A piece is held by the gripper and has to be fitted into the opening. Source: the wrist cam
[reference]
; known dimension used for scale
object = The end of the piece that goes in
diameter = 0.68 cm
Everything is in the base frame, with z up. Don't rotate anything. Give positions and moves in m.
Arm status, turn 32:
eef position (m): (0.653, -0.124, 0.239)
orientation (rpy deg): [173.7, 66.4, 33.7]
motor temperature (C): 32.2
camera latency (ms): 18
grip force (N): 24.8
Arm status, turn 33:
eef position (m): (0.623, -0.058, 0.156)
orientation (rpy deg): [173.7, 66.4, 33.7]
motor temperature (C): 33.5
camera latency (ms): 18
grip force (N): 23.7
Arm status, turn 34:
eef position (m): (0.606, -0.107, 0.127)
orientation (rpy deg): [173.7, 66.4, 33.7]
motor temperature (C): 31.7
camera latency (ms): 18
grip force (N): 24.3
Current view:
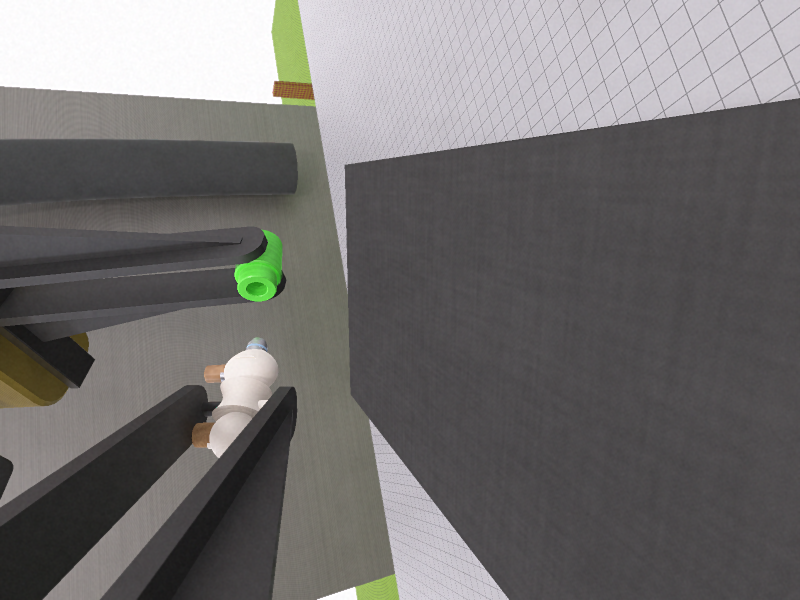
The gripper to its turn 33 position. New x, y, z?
(0.623, -0.058, 0.156)
